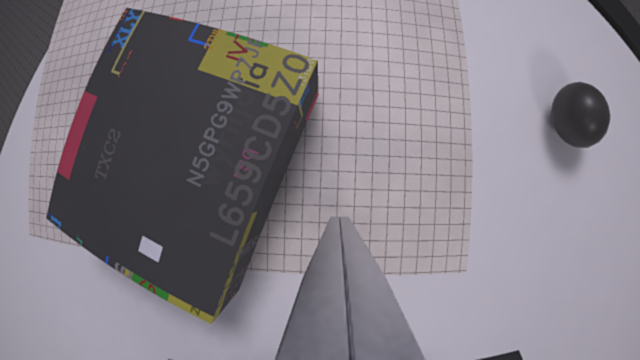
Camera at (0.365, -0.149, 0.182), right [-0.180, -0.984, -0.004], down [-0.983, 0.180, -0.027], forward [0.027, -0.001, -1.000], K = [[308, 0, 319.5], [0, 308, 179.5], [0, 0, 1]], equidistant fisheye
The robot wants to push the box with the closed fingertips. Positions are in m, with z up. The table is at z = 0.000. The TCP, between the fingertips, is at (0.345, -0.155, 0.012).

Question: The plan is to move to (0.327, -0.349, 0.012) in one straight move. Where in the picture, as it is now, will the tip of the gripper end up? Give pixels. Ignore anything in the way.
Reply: (591, 188)

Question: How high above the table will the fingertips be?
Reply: 0.012 m

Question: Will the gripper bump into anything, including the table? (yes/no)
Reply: no
